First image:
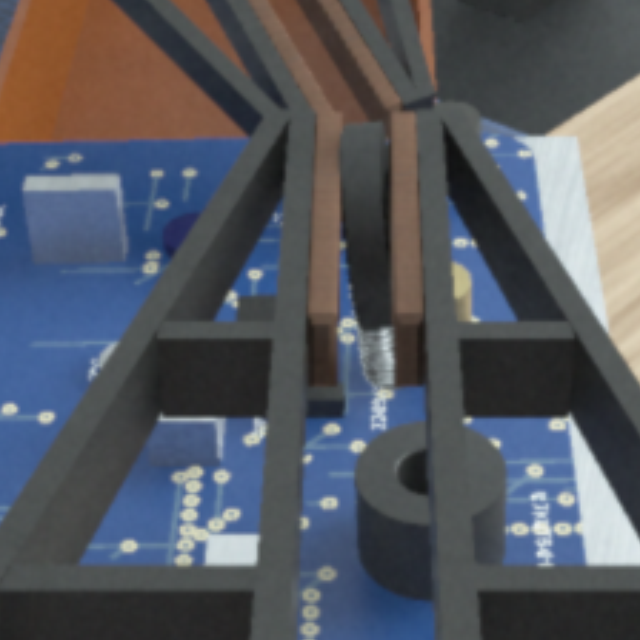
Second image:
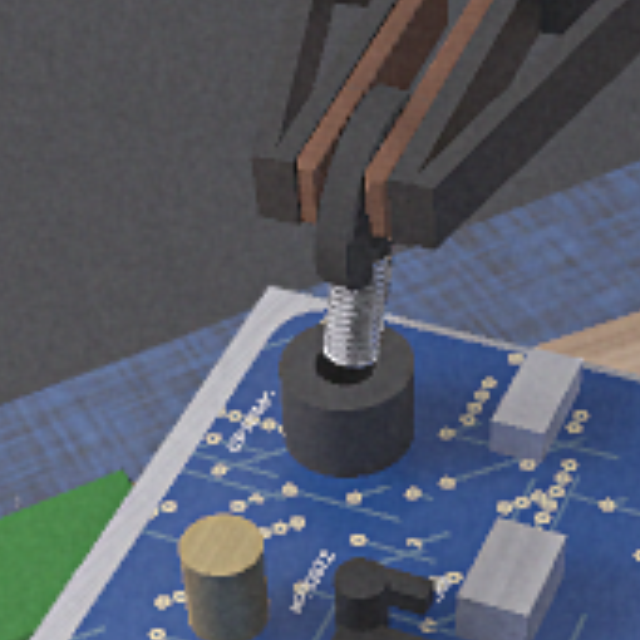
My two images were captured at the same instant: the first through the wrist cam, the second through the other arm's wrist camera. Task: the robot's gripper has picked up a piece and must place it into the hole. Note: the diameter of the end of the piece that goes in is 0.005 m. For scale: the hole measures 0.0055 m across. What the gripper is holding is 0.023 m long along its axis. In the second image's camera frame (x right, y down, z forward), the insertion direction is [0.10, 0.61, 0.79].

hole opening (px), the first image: [430, 470]
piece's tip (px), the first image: [393, 369]
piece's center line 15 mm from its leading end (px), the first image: [372, 232]
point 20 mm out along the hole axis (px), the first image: [427, 270]
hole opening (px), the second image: [346, 363]
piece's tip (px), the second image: [351, 350]
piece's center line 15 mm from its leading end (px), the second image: [370, 197]
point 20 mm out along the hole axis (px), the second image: [340, 177]
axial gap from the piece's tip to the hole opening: 6.4 mm
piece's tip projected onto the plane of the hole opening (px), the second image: [353, 406]
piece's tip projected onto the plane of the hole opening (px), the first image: [395, 429]
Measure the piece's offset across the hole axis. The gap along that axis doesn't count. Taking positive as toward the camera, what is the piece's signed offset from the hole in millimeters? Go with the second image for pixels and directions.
+5.7 mm
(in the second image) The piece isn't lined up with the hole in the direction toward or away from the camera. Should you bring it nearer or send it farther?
Farther
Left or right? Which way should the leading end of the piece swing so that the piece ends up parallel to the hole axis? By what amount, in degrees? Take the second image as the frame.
7 degrees right
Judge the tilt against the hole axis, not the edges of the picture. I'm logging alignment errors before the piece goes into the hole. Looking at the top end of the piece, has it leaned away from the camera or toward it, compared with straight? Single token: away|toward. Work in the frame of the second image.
away
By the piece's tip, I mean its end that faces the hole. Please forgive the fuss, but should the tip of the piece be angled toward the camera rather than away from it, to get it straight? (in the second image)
No
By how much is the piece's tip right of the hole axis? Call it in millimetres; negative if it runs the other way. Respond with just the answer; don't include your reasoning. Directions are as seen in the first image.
-2.8
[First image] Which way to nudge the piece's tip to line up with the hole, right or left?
right
